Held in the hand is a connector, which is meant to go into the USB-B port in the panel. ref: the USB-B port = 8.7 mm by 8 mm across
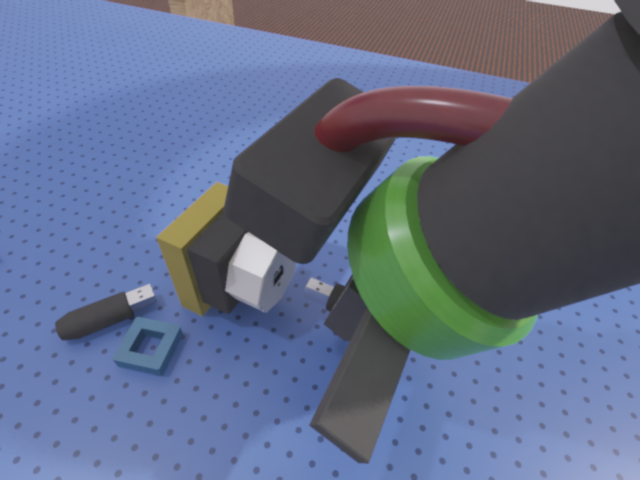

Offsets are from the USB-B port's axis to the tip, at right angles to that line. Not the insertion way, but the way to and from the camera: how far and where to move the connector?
12.3 mm closer to the camera
